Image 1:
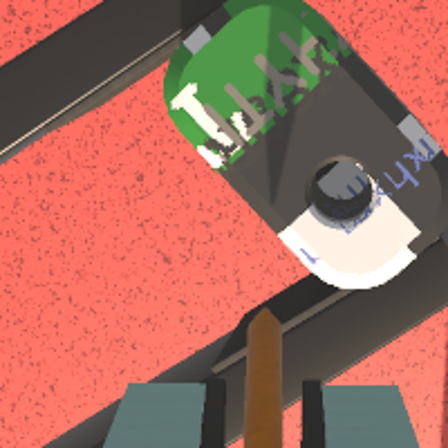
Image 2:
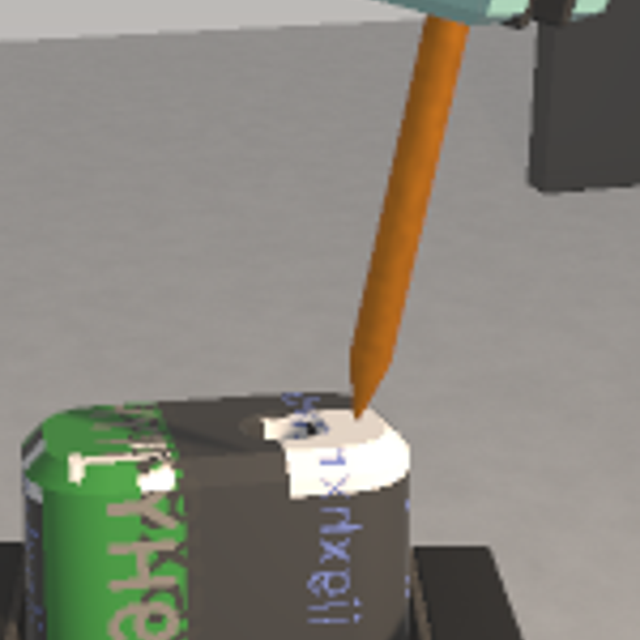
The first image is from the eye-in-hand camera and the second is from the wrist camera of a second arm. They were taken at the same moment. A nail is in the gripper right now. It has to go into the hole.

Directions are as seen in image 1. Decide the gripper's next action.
Swing the nail's tail end 3° to the left and 12° toward the top of the picture, pivoting on its leading end. Move the nail 7 mm to the right and 10 mm toward the top of the picture. Then slide it straight in.
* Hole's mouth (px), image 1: (341, 192)
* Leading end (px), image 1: (265, 309)
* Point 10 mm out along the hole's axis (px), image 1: (340, 206)
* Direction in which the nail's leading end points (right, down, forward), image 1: [-0.04, -0.36, 0.93]
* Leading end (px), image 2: (356, 418)
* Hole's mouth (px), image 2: (283, 425)
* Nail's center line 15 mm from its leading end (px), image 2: (402, 216)
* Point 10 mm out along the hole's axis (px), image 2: (281, 300)
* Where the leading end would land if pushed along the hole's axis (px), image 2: (356, 477)
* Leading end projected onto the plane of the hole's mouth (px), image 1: (268, 300)
